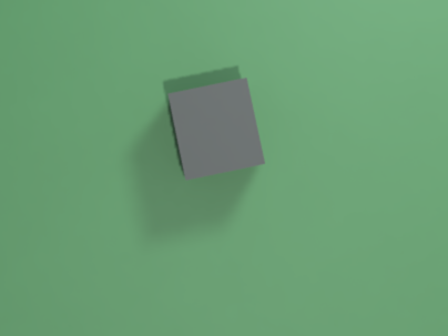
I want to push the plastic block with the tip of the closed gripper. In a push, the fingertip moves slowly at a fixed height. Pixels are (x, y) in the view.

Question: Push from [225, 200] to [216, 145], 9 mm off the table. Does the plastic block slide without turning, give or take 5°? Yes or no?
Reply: Yes
